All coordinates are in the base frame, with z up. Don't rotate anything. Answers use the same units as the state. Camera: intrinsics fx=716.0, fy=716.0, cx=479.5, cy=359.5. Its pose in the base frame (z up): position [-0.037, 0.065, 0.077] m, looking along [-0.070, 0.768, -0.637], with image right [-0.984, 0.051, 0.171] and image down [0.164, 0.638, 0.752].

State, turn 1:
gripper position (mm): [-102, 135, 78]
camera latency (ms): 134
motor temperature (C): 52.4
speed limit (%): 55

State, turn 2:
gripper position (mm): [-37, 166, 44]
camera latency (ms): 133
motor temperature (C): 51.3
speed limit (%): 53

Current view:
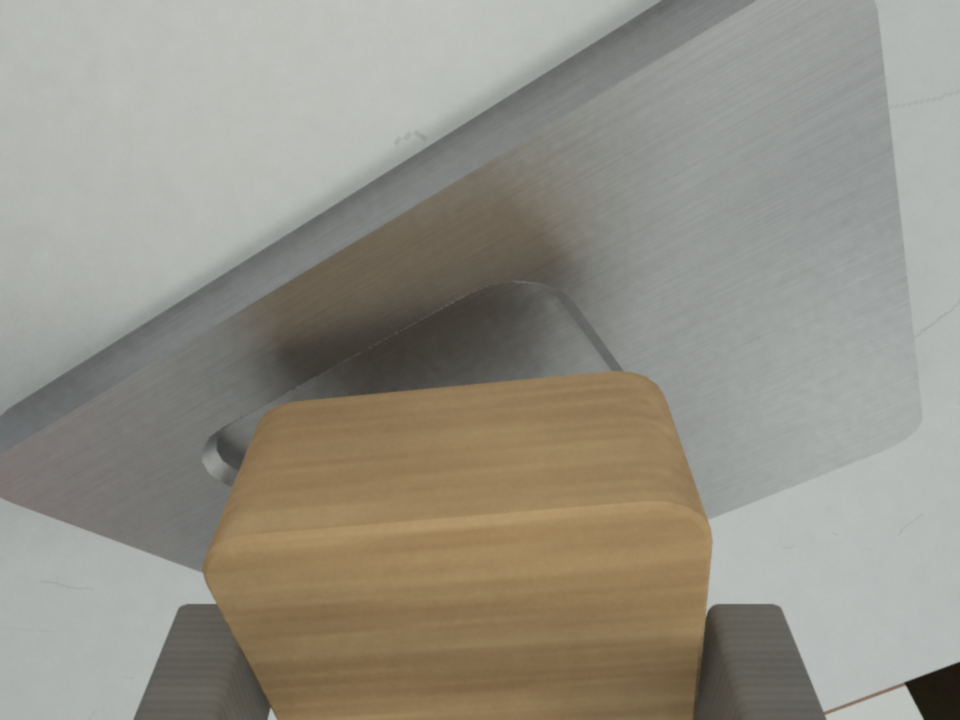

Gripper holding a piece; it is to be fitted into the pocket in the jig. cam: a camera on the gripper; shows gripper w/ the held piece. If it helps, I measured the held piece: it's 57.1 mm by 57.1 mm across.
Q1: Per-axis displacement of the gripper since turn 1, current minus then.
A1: [65, 31, -34]
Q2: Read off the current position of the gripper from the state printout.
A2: [-37, 166, 44]
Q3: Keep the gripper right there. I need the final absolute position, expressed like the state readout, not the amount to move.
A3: [-37, 166, 44]
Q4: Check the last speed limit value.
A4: 53%
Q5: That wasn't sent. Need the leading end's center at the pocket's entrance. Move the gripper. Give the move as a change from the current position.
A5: [1, 4, -16]
